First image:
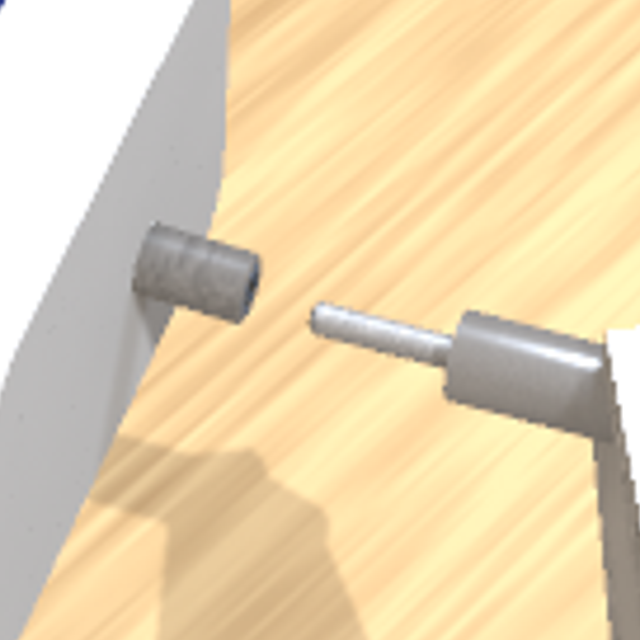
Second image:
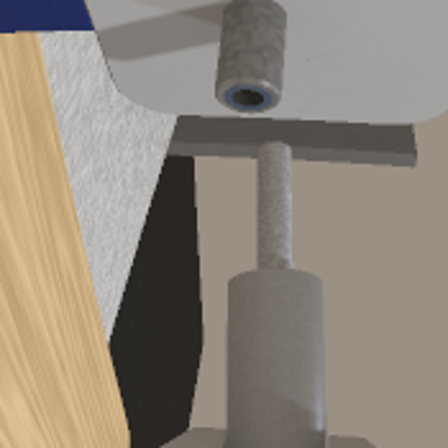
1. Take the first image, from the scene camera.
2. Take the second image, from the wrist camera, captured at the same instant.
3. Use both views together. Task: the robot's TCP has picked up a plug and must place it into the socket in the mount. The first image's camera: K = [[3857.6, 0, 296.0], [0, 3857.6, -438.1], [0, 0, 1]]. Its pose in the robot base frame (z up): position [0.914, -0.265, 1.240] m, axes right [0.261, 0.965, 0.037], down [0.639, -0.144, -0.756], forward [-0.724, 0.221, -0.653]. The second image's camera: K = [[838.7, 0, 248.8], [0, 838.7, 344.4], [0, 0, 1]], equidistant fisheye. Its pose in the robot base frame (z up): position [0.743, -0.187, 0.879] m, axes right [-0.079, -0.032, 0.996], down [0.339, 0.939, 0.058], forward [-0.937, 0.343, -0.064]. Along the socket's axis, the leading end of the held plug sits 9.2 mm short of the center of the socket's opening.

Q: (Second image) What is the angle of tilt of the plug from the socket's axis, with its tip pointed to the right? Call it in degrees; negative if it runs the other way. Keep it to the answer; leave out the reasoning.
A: -4.0
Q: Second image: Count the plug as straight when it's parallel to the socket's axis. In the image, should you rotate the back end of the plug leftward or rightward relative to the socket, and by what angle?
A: Leftward, 4.0°
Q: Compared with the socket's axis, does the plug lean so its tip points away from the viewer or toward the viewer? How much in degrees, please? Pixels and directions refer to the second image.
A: 0.6° away
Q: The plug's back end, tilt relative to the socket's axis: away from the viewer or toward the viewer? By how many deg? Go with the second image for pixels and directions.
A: 0.6° toward
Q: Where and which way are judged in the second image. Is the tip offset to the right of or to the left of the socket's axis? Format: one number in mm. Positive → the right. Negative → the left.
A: 4
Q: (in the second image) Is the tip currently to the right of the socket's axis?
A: yes
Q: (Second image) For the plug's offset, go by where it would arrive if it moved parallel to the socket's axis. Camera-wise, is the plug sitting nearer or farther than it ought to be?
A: nearer
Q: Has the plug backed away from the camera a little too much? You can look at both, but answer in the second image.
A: No
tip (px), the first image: (312, 317)
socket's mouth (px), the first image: (251, 289)
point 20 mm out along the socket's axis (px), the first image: (408, 337)
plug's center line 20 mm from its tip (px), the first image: (474, 359)
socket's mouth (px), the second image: (247, 98)
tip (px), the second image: (273, 145)
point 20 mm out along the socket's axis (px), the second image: (235, 238)
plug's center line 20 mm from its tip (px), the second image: (275, 301)
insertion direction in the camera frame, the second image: [0.07, -0.97, 0.25]
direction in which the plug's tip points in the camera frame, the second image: [0.00, -0.97, 0.26]
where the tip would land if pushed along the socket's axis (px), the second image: (278, 82)
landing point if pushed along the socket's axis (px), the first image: (240, 294)
